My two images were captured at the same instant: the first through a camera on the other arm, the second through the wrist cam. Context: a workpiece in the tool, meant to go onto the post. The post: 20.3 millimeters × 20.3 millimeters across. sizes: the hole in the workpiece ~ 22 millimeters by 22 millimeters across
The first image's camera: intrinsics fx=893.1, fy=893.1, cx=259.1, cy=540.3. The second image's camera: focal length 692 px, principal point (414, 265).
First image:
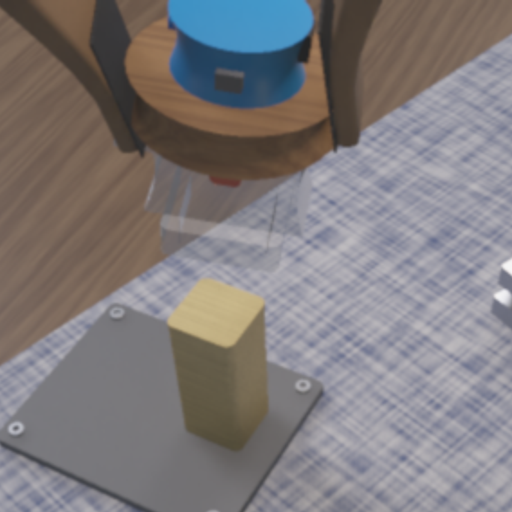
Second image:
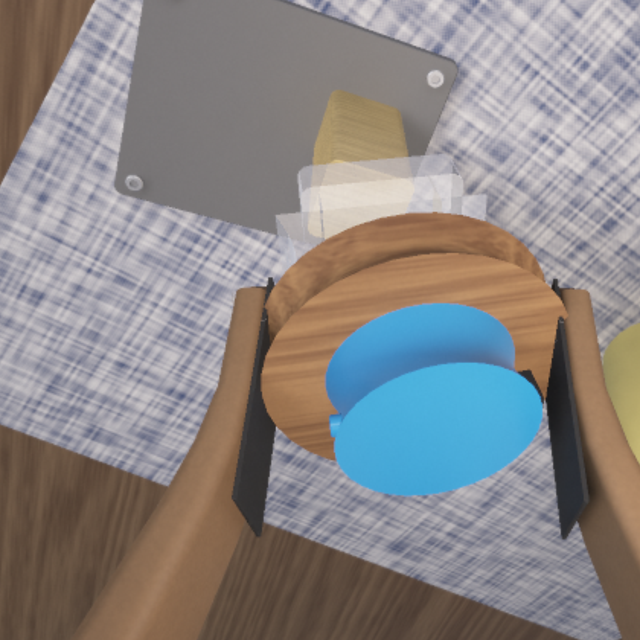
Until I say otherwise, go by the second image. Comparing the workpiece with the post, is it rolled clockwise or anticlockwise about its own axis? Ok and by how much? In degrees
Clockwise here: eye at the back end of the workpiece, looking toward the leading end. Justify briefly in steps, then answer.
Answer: Across its leading end, its midline runs from (303, 233) to (449, 218)
Matched to the post, that would run from (306, 210) to (444, 239)
So it's rolled about 20° anticlockwise
=> anticlockwise, 20°

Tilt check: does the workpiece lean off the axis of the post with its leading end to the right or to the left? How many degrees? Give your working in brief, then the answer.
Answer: Leading end at (377, 225)
50 mm back along its center line: (435, 416)
If it were straight, that would be at (393, 411)
The difference has a component of 42.5 px to the right
At about 7.26 px/mm, that's 42.5 / 7.26 = 5.9 mm
Its back end leans asin(5.9 / 50) = 7° that way, so its leading end points to the left
=> left, 7°

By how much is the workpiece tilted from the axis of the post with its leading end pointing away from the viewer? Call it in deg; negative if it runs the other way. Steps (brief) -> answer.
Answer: If it were straight, the workpiece would be seen about 31° from end-on
It's seen about 33° from end-on
Its back end leans 33 - 31 = 2° away from the viewer, so its leading end points toward the viewer
=> -2

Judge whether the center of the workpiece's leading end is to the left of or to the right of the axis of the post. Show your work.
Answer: Leading end at (377, 225), post at (360, 208)
Gap along the axis ≈ 22.0 mm
Pushed straight on, it lands at (373, 175)
Its miss has a component of 15.3 px to the right
Scale that way ≈ 4.44 px/mm
Offset = 15.3 / 4.44 = 3.4 mm
=> right

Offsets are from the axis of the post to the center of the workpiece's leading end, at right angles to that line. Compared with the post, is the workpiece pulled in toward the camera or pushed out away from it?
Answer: Pulled in

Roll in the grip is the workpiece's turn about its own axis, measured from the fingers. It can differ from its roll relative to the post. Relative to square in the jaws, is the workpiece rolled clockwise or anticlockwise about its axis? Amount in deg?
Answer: 0°

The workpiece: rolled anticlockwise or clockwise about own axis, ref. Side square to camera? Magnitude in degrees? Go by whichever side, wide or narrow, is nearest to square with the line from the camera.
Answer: clockwise, 13°
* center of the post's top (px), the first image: (216, 311)
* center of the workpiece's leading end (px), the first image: (228, 223)
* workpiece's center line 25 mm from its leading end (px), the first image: (233, 136)
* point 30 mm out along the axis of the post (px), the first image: (206, 217)
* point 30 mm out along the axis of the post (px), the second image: (363, 284)
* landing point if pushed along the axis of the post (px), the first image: (233, 290)
